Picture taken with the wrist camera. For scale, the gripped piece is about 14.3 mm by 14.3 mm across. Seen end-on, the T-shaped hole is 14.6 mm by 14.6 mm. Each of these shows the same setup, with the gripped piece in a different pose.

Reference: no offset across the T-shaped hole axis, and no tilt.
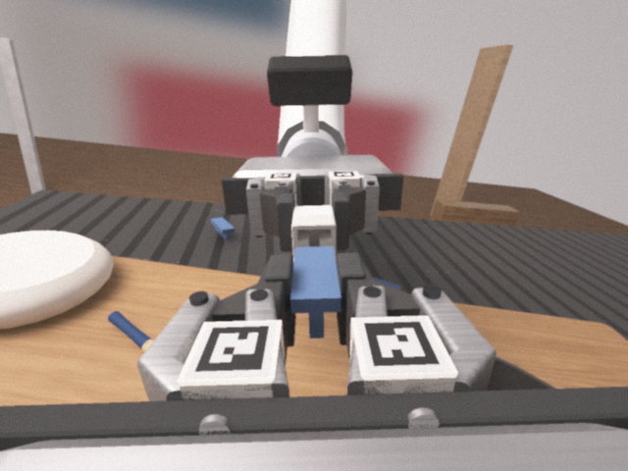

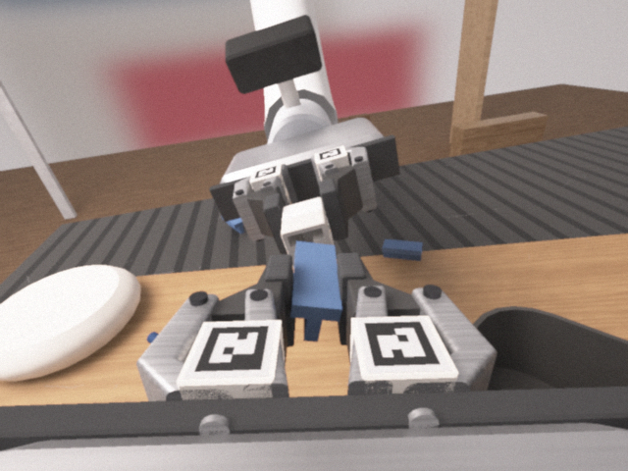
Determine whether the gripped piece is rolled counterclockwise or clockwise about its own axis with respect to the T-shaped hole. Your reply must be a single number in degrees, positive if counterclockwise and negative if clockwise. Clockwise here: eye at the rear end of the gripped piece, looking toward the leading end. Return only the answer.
-23

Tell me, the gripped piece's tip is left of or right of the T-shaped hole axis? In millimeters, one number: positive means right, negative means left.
1.3

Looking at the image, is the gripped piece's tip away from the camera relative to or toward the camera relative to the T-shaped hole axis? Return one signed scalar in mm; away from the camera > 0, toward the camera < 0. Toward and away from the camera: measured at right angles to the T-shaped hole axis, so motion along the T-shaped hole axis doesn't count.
-1.5
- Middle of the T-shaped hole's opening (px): (309,247)
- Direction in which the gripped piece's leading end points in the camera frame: [-0.02, -0.53, 0.85]

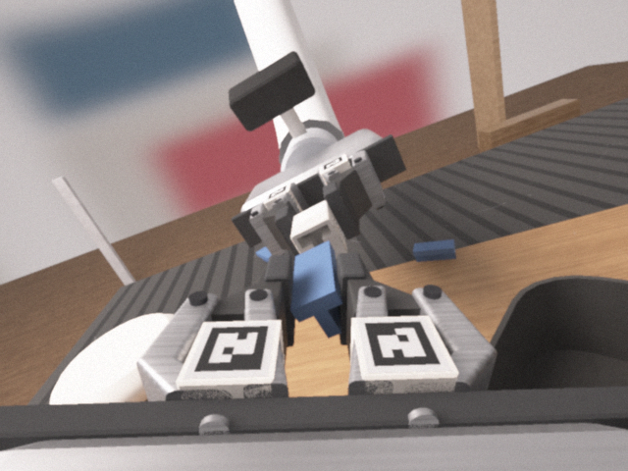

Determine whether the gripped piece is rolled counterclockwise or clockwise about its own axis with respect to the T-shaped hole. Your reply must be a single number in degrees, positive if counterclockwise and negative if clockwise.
0

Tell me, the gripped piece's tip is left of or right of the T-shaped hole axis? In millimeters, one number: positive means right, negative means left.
0.0

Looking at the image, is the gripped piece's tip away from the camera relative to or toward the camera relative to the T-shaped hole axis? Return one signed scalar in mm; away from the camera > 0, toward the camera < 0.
0.1
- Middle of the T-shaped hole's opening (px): (319,245)
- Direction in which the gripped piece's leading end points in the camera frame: [-0.02, -0.41, 0.91]

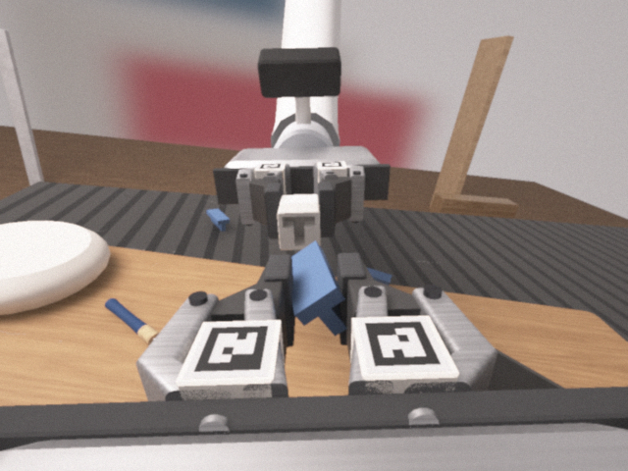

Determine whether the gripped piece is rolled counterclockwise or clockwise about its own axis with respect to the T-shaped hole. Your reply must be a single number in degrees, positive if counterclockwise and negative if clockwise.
32

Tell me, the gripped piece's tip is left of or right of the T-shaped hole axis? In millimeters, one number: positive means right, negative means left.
5.2

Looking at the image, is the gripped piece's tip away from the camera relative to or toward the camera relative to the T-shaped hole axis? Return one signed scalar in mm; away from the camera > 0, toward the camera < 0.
2.3
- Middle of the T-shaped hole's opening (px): (299,231)
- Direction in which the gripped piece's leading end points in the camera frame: [-0.17, -0.39, 0.90]

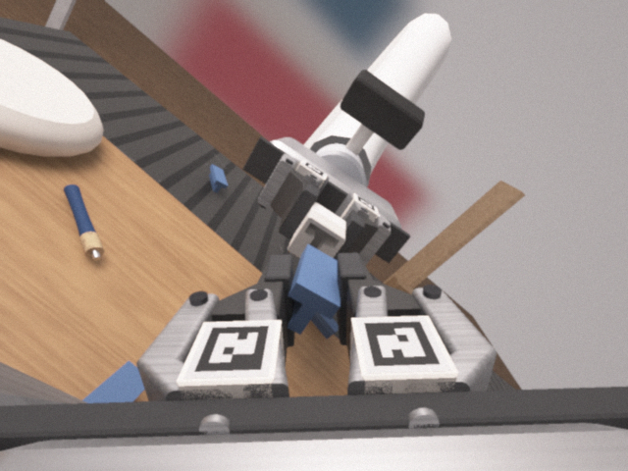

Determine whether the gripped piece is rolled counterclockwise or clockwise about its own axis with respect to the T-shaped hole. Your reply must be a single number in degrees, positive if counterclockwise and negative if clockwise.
2

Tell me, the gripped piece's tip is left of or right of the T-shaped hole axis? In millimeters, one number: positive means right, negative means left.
1.8

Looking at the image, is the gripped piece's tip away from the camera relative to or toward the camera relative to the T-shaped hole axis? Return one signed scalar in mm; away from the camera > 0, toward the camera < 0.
3.2
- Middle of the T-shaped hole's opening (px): (315,244)
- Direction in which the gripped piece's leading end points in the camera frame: [0.07, -0.31, 0.95]

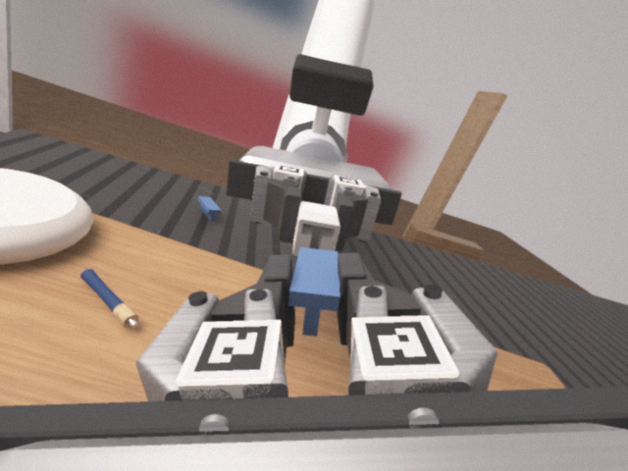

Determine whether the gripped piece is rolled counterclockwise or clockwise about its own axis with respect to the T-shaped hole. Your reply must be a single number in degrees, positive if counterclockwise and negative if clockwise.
5

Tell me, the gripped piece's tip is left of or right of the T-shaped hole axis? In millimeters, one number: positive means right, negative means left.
0.0

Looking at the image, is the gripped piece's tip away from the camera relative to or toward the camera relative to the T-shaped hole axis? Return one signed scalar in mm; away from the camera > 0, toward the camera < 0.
0.0
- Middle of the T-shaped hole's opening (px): (316,240)
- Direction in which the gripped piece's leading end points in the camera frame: [0.04, -0.34, 0.94]

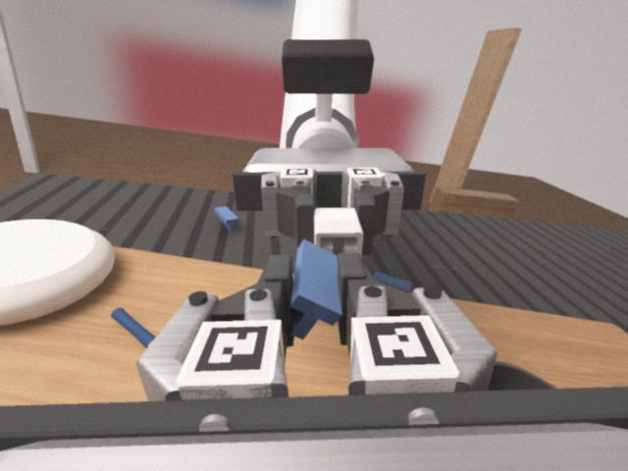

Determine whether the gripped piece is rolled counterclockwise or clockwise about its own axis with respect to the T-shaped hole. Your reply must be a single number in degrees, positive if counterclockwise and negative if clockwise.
-30

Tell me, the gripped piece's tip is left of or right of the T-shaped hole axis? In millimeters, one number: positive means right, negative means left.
-10.9
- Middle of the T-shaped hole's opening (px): (338,253)
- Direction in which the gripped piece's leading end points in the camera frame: [0.01, -0.46, 0.89]
